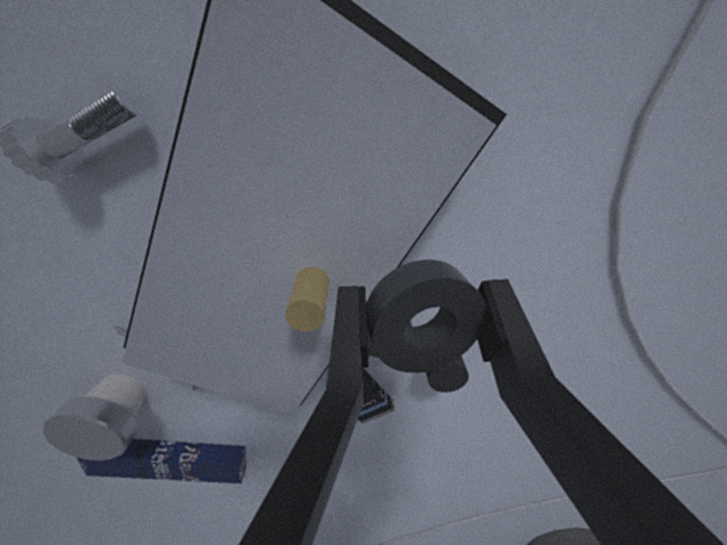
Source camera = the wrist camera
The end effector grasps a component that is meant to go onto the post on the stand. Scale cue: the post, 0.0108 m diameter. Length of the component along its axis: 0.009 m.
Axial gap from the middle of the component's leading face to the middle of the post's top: 2.7 mm
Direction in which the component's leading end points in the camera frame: [-0.21, -0.49, 0.85]
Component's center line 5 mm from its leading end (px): [424, 318]
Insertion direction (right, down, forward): [-0.02, -0.51, 0.86]
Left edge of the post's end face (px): [285, 316]

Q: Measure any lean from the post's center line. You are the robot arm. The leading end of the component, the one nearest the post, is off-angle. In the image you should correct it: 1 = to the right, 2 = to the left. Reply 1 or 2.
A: 1
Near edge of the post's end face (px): [302, 300]
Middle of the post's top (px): [304, 316]
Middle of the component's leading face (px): [417, 307]
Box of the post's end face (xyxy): [285, 300, 324, 331]
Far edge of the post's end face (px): [306, 331]

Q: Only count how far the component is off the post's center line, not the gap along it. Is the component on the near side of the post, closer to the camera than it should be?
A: Yes

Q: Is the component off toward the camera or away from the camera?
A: toward the camera
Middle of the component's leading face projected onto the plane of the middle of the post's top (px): [415, 301]
